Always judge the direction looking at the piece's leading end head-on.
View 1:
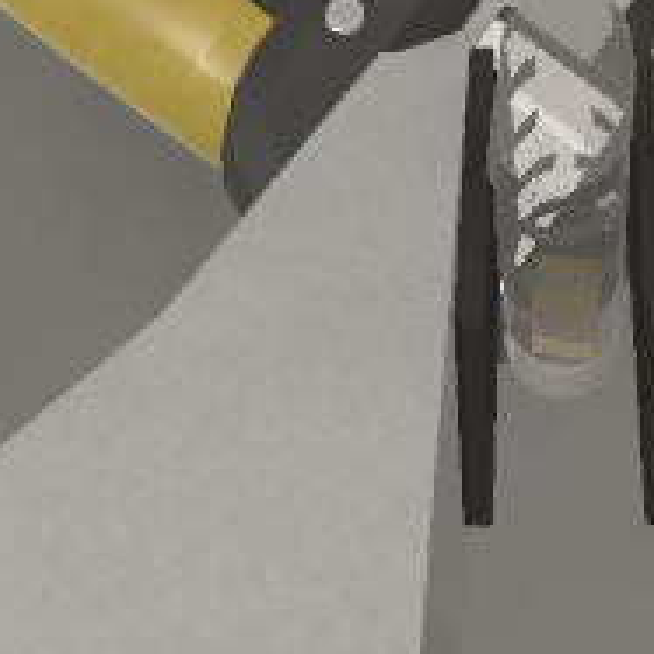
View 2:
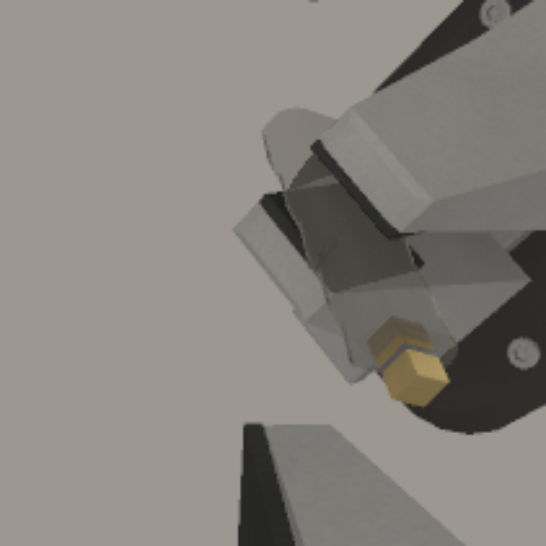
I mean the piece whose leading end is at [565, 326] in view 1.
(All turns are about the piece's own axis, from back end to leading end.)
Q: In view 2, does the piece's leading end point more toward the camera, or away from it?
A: Toward
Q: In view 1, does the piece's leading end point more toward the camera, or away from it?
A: Away
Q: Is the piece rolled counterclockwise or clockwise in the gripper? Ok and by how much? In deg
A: Counterclockwise, 6 degrees
